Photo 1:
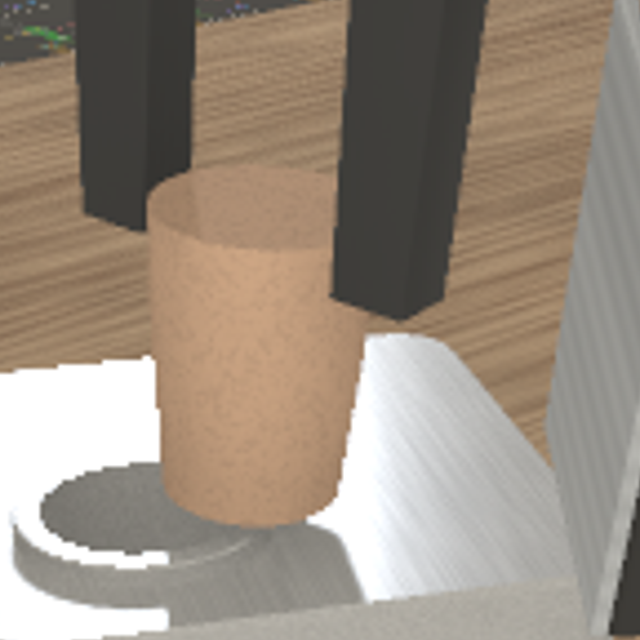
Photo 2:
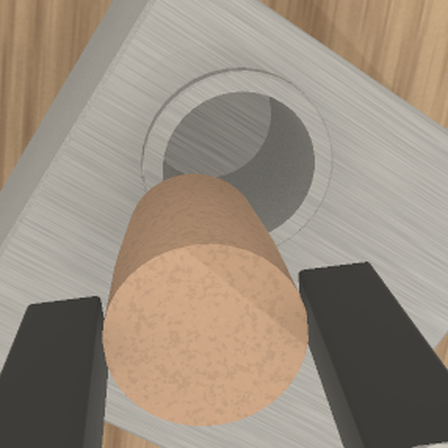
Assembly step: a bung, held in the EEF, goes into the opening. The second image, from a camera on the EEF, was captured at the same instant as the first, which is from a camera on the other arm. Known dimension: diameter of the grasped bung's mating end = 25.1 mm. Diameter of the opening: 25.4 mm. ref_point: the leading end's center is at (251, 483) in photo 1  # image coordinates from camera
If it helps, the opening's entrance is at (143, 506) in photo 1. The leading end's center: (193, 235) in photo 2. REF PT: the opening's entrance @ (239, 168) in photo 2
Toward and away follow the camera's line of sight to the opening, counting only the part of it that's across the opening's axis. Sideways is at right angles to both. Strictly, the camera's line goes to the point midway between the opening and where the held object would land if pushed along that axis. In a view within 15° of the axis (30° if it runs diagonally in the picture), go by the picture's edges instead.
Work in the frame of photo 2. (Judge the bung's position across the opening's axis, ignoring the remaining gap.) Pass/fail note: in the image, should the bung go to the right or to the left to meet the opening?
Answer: To the right

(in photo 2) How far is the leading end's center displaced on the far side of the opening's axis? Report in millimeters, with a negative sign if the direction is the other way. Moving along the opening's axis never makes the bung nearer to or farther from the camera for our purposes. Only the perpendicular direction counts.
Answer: +6.8

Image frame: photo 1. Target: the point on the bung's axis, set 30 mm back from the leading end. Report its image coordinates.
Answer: (262, 252)

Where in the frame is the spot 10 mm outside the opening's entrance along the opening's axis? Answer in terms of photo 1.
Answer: (139, 431)

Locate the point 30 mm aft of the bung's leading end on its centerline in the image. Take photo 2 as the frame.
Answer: (203, 319)

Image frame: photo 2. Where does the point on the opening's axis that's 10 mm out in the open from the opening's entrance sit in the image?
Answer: (250, 187)

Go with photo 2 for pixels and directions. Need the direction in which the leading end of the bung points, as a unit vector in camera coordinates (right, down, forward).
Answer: [-0.07, -0.39, 0.92]

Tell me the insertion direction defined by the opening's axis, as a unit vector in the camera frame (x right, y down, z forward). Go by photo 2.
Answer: [-0.14, -0.38, 0.92]

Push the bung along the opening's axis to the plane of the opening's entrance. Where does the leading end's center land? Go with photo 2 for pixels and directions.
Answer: (191, 231)

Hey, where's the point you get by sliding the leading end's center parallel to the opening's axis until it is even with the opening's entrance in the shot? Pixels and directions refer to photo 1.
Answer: (251, 496)
